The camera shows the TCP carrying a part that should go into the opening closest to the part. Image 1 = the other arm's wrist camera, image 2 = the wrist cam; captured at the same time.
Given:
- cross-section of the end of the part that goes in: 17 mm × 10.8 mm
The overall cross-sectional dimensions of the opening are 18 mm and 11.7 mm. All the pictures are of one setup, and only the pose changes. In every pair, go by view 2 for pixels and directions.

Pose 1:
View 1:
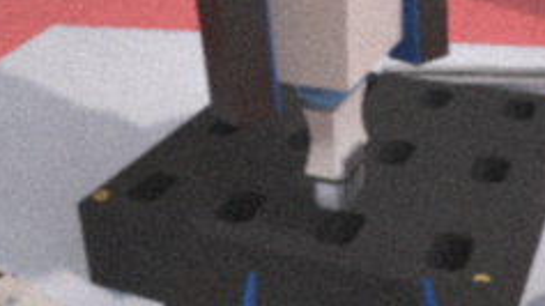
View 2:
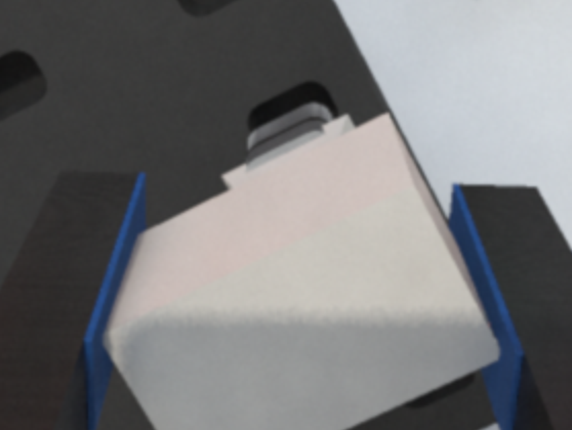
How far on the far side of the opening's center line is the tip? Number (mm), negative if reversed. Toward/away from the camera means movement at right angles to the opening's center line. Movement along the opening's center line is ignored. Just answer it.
0
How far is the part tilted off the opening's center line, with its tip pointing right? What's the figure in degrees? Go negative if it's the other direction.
0
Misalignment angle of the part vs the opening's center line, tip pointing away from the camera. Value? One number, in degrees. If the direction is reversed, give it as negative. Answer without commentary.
0
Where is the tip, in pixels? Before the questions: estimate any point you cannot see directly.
(294, 139)

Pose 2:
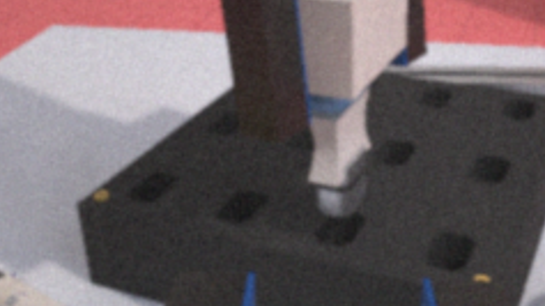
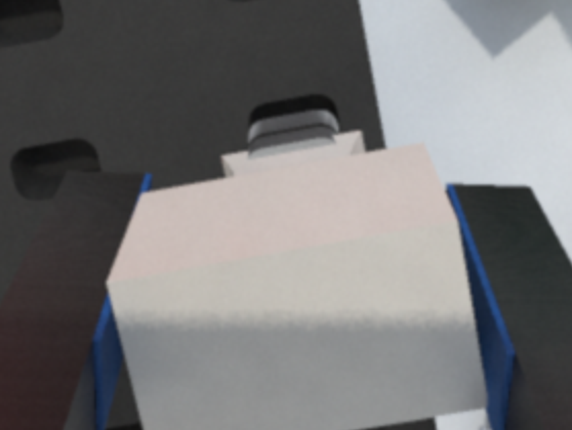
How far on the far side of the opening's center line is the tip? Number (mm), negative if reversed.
0
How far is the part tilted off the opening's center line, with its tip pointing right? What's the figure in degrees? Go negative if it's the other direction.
0
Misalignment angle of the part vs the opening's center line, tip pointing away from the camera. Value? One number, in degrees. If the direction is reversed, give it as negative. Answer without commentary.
0
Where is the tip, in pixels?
(294, 140)
